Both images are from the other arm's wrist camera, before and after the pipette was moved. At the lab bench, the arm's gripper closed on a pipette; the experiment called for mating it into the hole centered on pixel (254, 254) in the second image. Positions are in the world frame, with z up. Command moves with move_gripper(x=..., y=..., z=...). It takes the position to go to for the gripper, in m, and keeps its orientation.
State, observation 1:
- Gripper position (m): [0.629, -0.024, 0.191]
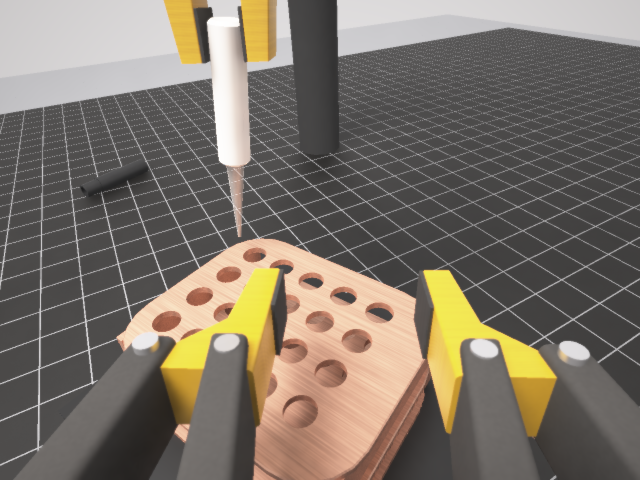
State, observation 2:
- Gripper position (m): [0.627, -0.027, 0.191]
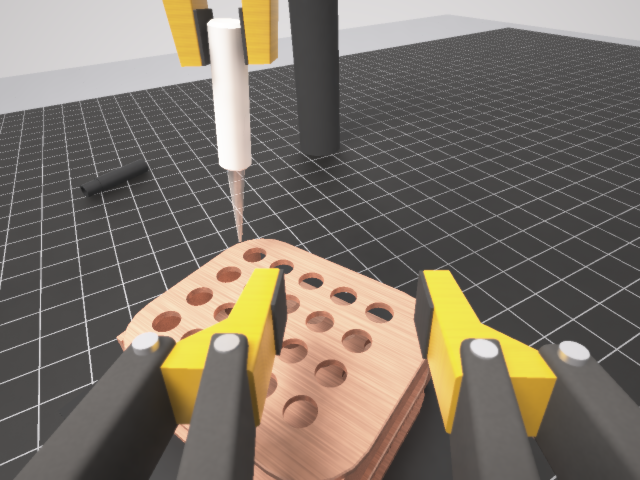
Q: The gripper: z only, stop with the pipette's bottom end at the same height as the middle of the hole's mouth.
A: move_gripper(x=0.627, y=-0.027, z=0.184)
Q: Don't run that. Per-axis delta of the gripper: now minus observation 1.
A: [-0.002, -0.003, 0.000]
